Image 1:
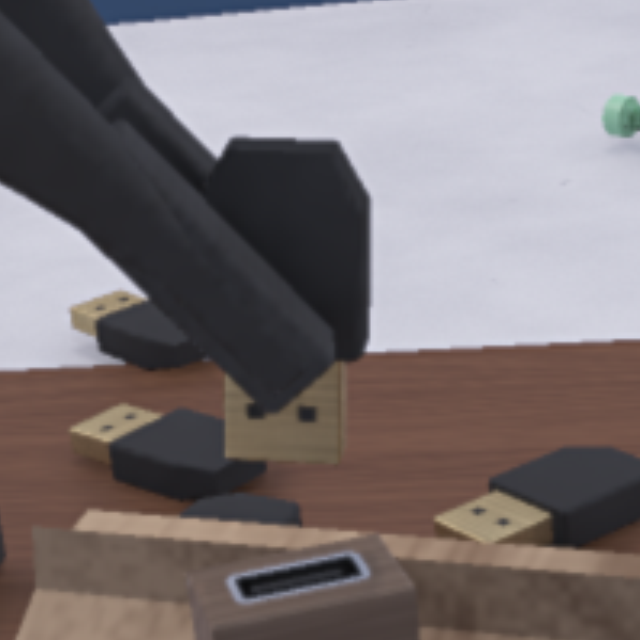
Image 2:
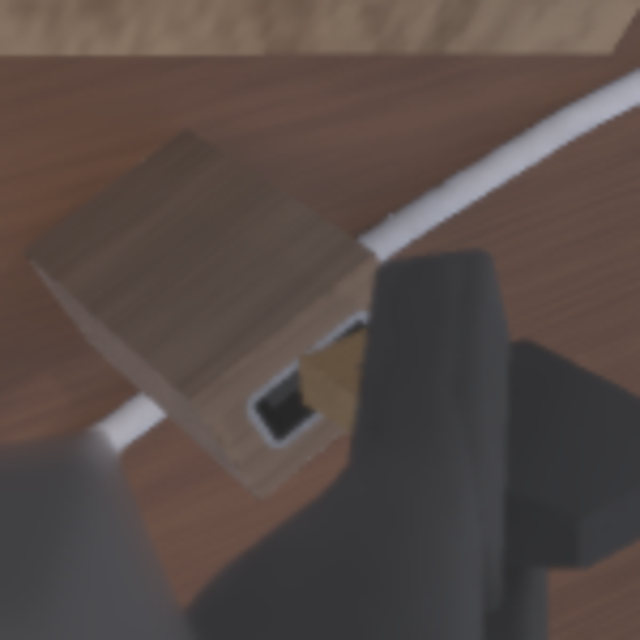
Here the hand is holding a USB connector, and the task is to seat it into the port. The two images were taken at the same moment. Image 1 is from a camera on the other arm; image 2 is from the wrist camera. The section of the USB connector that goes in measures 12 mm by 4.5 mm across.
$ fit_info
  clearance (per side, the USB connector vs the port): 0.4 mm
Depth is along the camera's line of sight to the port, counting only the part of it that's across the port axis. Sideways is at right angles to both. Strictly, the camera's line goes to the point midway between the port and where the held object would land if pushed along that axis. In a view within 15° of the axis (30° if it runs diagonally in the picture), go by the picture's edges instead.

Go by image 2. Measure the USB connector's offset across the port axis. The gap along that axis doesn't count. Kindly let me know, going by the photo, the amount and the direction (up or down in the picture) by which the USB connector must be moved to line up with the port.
Down, 3.8 mm
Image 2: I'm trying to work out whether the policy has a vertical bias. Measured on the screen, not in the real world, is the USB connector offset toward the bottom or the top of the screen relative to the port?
Top
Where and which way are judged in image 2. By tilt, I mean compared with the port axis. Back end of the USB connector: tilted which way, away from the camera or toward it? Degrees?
Away from the camera, 3.2°
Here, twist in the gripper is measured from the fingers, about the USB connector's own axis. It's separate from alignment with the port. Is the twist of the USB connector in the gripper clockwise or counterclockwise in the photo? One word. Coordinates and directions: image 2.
clockwise
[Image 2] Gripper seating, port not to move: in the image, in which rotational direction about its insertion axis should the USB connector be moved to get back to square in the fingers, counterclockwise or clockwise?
Counterclockwise
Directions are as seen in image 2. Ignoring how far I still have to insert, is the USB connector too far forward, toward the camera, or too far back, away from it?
It's too far forward.
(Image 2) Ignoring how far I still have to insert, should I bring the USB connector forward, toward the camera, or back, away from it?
I should bring it back.
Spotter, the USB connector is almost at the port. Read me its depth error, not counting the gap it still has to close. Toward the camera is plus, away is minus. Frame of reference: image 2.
+6.9 mm
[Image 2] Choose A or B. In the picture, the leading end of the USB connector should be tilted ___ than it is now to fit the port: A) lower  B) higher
B
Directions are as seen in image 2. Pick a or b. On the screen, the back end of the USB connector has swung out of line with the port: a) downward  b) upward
b
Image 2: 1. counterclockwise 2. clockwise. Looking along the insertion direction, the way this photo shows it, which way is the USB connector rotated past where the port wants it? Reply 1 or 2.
2
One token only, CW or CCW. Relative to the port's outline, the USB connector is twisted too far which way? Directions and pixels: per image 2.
CW
